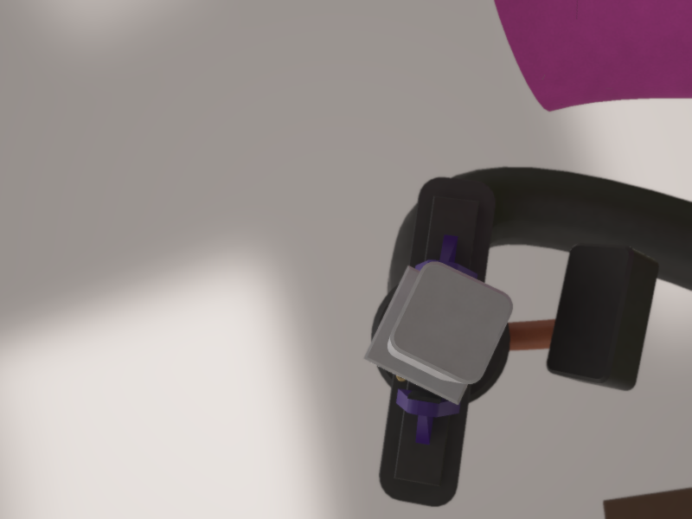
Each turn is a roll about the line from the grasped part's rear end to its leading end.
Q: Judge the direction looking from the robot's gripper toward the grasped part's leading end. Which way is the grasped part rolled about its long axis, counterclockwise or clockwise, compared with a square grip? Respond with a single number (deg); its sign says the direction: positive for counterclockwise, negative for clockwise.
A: +17
